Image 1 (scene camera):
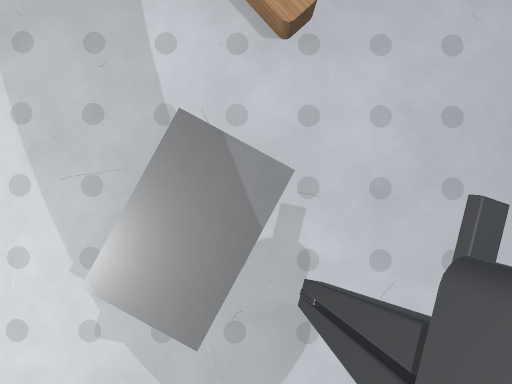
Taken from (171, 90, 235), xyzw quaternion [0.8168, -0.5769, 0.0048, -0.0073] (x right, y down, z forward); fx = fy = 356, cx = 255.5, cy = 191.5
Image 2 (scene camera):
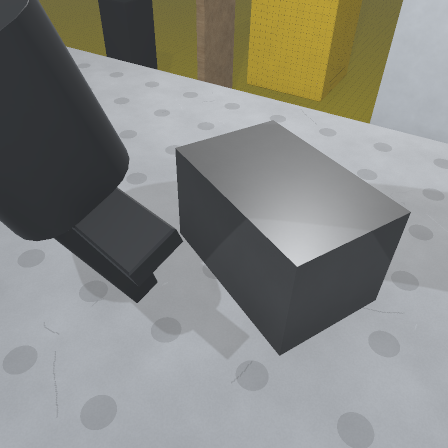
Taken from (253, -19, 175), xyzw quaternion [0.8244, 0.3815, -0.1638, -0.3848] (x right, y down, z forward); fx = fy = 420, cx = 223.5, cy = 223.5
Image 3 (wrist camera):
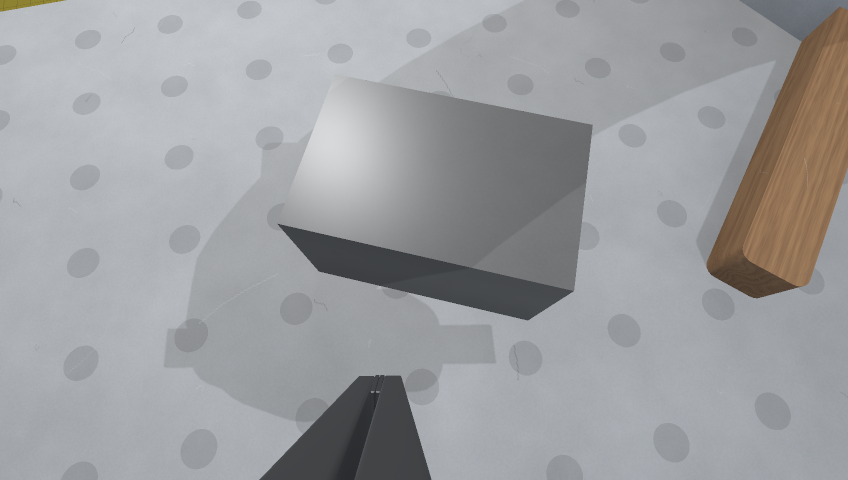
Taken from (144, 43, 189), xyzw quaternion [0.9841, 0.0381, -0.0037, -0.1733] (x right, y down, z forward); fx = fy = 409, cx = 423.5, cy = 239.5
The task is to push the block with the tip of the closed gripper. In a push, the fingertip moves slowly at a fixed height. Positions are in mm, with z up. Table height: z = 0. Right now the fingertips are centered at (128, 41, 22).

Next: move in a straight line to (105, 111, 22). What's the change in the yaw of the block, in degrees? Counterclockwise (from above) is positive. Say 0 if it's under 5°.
-25
